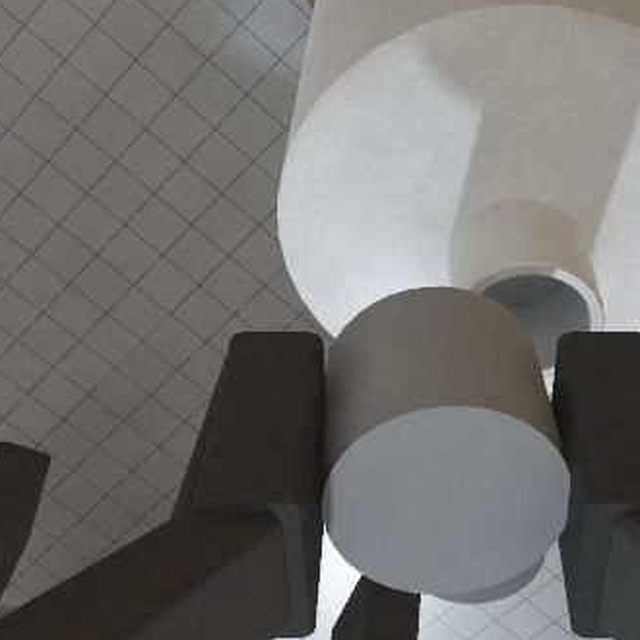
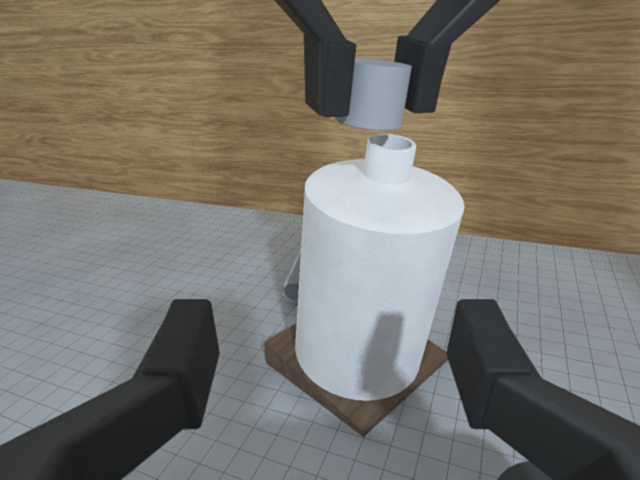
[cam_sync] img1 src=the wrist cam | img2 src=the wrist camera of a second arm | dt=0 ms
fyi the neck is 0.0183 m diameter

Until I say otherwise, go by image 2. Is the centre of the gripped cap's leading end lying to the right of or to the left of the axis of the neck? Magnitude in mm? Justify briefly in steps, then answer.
Leading end at (367, 122), neck at (392, 142)
Gap along the axis ≈ 8.2 mm
Pushed straight on, it lands at (365, 144)
Its miss has a component of 26.4 px to the left
Scale that way ≈ 2.69 px/mm
Offset = 26.4 / 2.69 = 9.8 mm
Final answer: Left, 9.8 mm
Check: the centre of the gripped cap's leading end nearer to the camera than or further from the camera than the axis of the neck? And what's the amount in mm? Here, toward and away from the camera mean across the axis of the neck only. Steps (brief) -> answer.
Image 2: leading end at (367, 122), neck at (392, 142)
Image 1: leading end at (431, 374), neck at (527, 325)
Let g be the gap along the axis, d the offset away from image 2's camera, and s the offset to the right in image 2
s ≈ -9.8 mm
In image 2 it looks 5.7 mm out along the axis: 0.94 g + 0.33 d + 0.01 s = 5.7
In image 1 it looks 4.0 mm out along the axis: 0.65 g - 0.58 d + 0.49 s = 4.0
Solving: g = 8.2 mm, d = -5.9 mm
Final answer: Nearer, 5.9 mm
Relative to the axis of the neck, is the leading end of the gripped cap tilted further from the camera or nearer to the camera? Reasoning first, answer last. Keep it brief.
Leading end at (367, 122)
20 mm back along its center line: (376, 62)
If it were straight, that would be at (375, 63)
The difference has a component of 1.2 px further from the camera
At about 0.59 px/mm, that's 1.2 / 0.59 = 2.0 mm
Its rear end leans asin(2.0 / 20) = 6° that way, so its leading end points nearer to the camera
Final answer: Nearer
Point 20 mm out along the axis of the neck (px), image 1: (546, 451)
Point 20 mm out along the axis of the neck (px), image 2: (401, 87)
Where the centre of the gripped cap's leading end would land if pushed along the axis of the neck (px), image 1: (430, 327)
